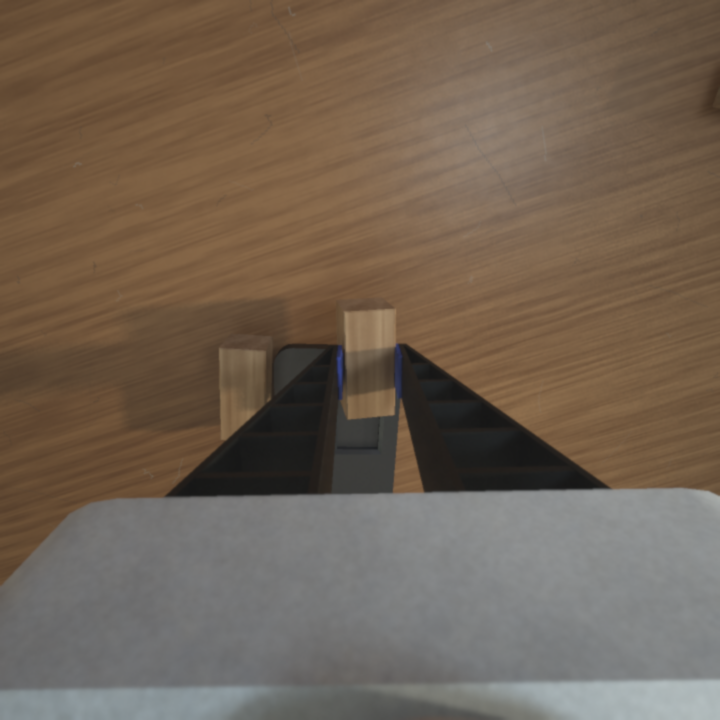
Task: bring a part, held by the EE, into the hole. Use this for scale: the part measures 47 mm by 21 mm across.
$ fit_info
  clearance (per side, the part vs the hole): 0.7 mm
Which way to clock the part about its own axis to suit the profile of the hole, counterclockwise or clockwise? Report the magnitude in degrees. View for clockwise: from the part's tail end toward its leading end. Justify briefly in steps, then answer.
Across its leading end, its midline runs from (338, 349) to (380, 346)
Matched to the hole, that would run from (338, 348) to (380, 348)
So it's rolled about 4° counterclockwise
Answer: clockwise, 4°

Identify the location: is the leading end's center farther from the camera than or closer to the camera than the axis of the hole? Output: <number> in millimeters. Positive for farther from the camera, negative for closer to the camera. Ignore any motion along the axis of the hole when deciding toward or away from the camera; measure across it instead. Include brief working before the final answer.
Leading end at (359, 348), hole at (359, 410)
Gap along the axis ≈ 13.3 mm
Pushed straight in, it lands at (357, 340)
Its miss has a component of 69.5 px closer to the camera
Scale that way ≈ 1.83 px/mm
Offset = 69.5 / 1.83 = 38.0 mm
Answer: -38.0

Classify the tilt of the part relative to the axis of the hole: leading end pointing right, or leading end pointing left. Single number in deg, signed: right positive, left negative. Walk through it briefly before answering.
Leading end at (359, 348)
20 mm back along its center line: (368, 362)
If it were straight, that would be at (362, 362)
The difference has a component of 5.5 px right
At about 2.36 px/mm, that's 5.5 / 2.36 = 2.3 mm
Its tail end leans asin(2.3 / 20) = 7° that way, so its leading end points left
Answer: -7

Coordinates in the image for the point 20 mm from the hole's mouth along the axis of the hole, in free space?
(362, 428)

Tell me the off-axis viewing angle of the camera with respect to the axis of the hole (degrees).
25°

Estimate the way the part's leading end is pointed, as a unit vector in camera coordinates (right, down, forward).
[-0.17, -0.33, 0.93]
